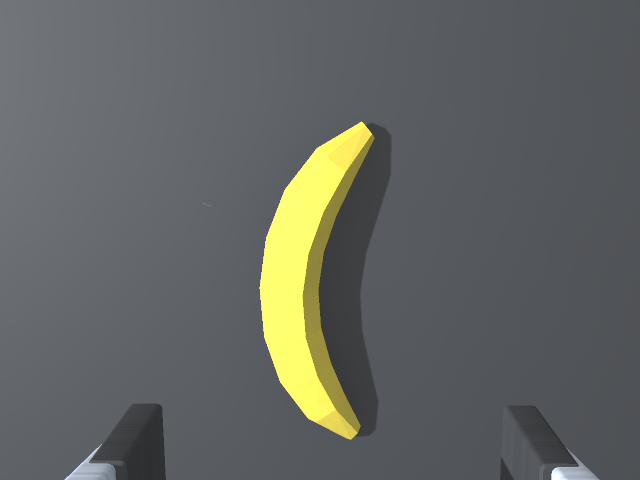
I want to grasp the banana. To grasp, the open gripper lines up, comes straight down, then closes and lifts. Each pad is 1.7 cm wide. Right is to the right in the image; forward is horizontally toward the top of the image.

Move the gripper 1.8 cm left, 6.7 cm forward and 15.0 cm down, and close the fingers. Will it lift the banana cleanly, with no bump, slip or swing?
No.
